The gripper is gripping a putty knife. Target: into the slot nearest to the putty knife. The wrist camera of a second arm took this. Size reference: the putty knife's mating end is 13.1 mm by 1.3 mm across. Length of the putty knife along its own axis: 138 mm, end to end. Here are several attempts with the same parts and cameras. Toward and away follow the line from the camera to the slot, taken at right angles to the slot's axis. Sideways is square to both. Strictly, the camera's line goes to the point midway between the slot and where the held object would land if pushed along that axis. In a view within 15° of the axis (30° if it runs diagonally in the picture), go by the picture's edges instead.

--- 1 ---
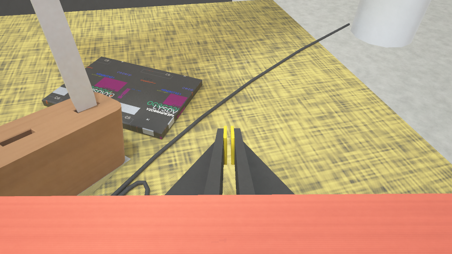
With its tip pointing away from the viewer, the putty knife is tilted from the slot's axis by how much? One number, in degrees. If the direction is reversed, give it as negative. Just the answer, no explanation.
-16
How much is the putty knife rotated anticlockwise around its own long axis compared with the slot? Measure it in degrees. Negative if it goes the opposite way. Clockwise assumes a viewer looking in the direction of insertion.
-10
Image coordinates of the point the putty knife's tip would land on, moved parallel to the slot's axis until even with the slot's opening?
x=87, y=109
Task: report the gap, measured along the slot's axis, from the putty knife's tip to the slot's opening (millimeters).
1

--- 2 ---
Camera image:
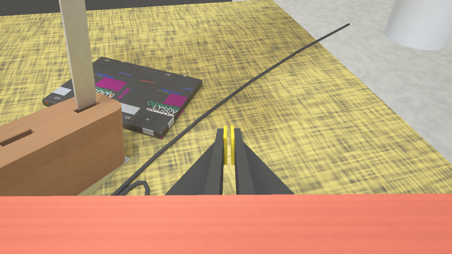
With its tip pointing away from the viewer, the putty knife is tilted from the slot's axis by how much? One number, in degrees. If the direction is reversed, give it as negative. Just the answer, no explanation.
0
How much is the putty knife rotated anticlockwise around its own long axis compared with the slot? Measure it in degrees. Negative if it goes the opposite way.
0
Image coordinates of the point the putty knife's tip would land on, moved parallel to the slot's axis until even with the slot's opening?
x=87, y=106
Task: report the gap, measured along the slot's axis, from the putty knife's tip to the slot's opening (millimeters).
0

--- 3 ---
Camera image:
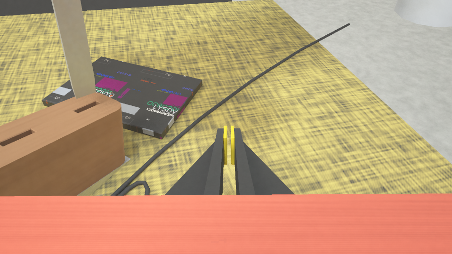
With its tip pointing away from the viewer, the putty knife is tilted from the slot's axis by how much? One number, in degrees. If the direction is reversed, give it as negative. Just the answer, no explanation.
1
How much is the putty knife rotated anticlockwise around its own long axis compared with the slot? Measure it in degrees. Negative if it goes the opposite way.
-9
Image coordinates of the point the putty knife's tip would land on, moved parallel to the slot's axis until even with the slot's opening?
x=87, y=108
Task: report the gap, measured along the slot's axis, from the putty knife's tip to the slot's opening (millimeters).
9
